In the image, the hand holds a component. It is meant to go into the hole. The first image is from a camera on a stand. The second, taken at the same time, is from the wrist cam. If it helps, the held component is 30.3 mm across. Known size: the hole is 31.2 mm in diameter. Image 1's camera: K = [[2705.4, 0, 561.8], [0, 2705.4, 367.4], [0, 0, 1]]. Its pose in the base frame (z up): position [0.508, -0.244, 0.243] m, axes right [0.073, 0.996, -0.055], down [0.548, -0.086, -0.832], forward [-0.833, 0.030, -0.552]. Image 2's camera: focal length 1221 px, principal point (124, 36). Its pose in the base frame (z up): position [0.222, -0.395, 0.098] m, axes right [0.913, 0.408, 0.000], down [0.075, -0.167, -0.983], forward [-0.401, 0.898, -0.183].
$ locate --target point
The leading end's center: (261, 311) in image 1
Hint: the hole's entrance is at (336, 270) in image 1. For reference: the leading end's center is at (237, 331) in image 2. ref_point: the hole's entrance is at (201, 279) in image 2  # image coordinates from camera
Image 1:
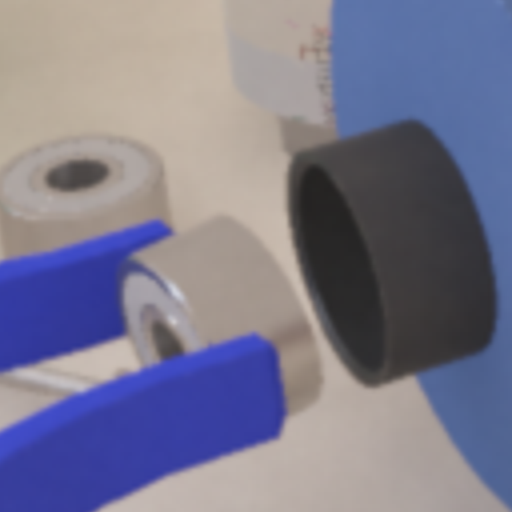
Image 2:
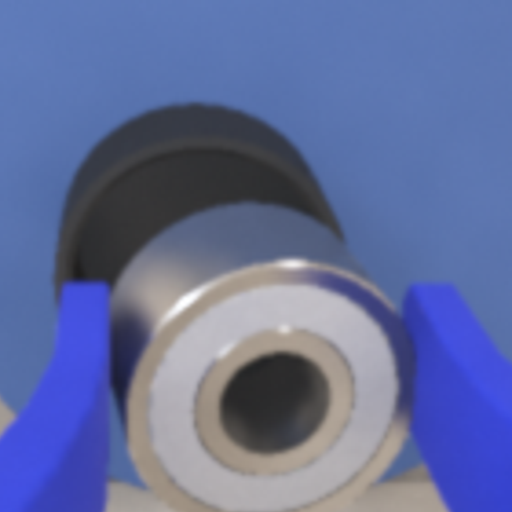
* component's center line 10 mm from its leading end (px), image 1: (201, 342)
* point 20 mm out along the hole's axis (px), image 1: (207, 311)
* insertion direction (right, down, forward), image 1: [0.88, -0.30, 0.37]
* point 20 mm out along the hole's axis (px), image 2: (213, 352)
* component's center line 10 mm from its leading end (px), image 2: (262, 378)
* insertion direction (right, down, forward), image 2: [0.00, -0.18, 0.98]
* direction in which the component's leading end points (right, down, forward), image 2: [-0.16, -0.26, 0.95]
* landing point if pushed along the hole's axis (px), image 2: (227, 285)
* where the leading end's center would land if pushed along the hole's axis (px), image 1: (346, 284)
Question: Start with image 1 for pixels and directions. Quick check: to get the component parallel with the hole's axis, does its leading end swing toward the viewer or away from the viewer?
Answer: toward
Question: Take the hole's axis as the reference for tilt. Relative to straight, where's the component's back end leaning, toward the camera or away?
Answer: It's leaning toward the camera.
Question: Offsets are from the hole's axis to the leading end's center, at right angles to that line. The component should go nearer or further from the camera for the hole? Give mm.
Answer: Further, 2.3 mm.
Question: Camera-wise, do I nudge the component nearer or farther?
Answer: farther
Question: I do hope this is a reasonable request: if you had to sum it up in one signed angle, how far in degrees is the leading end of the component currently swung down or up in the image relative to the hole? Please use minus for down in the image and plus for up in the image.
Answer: +9°
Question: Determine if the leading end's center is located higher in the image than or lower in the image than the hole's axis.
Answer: lower
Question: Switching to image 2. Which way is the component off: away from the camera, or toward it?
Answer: away
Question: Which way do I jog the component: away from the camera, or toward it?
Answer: toward
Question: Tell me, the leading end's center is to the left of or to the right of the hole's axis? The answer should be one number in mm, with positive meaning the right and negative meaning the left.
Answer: 3.0
